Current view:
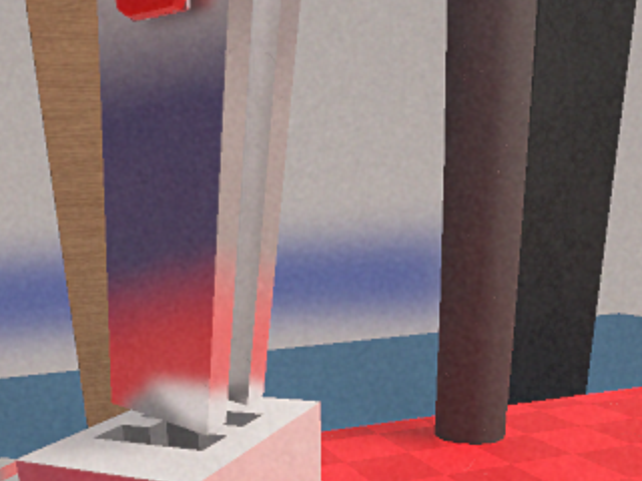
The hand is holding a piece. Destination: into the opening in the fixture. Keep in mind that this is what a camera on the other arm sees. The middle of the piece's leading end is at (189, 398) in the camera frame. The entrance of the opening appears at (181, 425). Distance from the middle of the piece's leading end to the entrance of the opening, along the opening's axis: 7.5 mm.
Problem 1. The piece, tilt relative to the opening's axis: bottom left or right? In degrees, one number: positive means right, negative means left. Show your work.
Bottom at (189, 398)
50 mm back along its center line: (194, 243)
If it were straight, that would be at (175, 238)
The difference has a component of 17.9 px right
At about 3.37 px/mm, that's 17.9 / 3.37 = 5.3 mm
Its top leans asin(5.3 / 50) = 6° that way, so its bottom points left
Answer: -6
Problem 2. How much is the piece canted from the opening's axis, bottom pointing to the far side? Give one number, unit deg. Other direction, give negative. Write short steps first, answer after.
If it were straight, the piece would be seen about 76° from end-on
It's seen about 64° from end-on
Its top leans 76 - 64 = 12° to the near side, so its bottom points to the far side
Answer: 12
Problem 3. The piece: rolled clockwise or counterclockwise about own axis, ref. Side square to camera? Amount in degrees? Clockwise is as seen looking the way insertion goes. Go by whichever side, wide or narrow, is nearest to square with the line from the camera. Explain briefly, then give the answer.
Across its bottom, its midline runs from (145, 384) to (236, 413)
Square to the camera, that would run from (134, 396) to (244, 401)
So it's rolled about 32° clockwise
Answer: Clockwise, 32°
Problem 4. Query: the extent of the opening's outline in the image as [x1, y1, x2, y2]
[100, 405, 258, 450]
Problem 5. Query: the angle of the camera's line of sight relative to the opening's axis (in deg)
74°
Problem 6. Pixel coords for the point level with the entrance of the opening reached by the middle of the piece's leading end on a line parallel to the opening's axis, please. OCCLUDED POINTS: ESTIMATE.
(191, 420)
